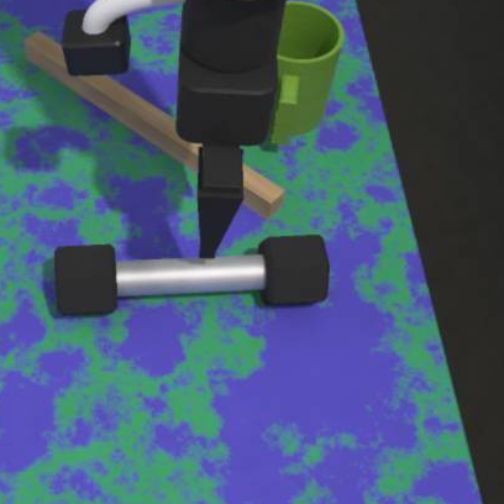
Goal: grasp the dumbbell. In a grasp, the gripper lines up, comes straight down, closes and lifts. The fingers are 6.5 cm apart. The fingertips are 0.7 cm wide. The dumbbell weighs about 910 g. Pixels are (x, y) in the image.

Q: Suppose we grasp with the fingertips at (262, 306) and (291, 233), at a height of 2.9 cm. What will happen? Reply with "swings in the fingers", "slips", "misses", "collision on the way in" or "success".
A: slips
